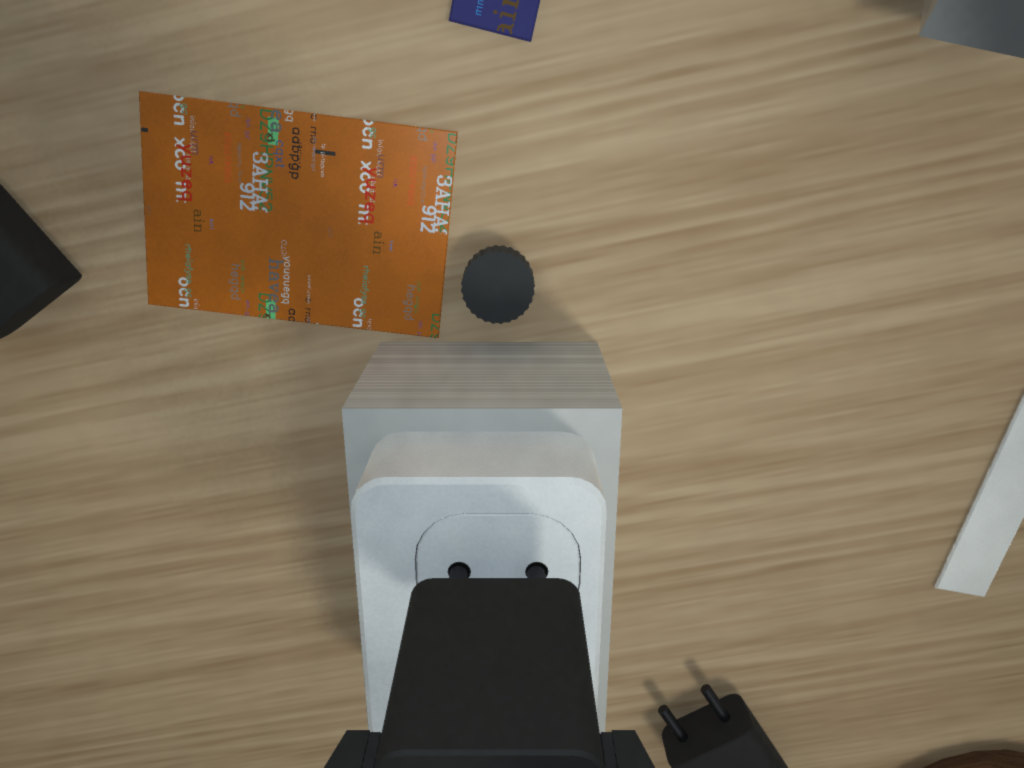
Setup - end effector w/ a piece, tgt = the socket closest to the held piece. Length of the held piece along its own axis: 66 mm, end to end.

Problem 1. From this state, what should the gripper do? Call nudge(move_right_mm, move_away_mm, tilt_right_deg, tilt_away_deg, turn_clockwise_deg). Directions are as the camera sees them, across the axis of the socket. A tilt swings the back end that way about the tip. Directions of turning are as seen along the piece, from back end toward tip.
nudge(0.2, -0.1, 0, 0, 0)

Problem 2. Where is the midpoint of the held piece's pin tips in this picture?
(497, 572)

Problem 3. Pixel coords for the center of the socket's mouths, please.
(498, 571)

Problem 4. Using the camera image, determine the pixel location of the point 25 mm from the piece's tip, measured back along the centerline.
(495, 639)

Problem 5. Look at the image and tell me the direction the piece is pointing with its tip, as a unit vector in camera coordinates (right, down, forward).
[0.00, -0.34, 0.94]

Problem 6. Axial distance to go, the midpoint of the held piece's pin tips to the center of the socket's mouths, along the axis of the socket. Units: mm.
0.2 mm

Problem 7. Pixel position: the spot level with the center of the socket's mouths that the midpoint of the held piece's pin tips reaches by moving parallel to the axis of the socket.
(497, 572)

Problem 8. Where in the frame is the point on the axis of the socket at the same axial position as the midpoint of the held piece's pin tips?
(498, 572)

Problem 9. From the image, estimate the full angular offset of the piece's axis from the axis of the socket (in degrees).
0
